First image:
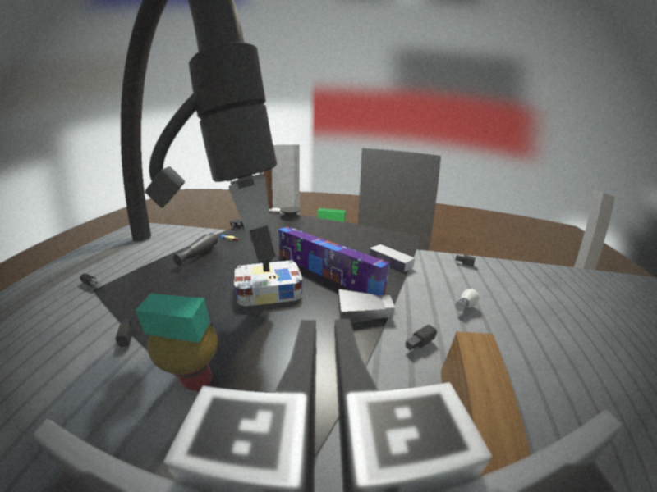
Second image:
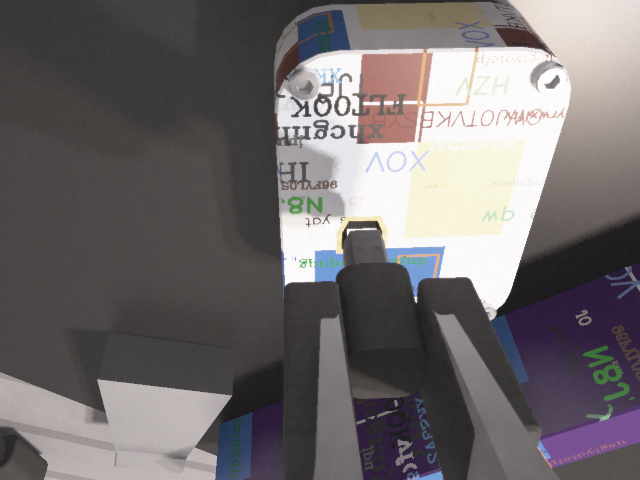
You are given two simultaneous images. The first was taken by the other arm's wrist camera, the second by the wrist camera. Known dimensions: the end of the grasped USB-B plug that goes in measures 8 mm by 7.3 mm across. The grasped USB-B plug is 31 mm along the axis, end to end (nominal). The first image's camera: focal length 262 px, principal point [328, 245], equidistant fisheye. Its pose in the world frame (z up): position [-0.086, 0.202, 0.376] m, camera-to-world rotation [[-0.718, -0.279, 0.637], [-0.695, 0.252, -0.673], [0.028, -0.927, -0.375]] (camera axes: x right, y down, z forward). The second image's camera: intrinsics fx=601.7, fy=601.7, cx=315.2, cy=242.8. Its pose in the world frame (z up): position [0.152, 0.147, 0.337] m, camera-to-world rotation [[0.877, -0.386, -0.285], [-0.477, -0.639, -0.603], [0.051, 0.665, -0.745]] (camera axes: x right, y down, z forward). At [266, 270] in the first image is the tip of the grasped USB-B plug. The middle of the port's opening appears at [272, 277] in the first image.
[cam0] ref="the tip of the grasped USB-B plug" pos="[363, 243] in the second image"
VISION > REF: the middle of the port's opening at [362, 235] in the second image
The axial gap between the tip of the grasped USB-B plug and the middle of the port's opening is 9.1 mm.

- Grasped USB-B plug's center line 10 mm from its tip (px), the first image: [265, 262]
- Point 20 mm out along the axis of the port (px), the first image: [271, 260]
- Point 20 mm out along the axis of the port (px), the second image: [373, 303]
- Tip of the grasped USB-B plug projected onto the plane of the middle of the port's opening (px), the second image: [358, 214]
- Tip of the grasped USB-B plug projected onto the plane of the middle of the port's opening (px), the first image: [267, 278]
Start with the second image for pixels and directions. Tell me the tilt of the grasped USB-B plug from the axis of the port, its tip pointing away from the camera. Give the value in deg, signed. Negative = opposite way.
0
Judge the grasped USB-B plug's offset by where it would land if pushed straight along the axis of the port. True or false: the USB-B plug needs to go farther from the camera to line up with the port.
True
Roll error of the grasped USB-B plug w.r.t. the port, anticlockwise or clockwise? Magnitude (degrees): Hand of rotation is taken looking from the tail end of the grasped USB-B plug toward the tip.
0 degrees
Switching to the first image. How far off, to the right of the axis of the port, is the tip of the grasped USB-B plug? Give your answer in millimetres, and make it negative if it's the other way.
-5.8
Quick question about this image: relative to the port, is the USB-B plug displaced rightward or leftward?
It's displaced leftward.
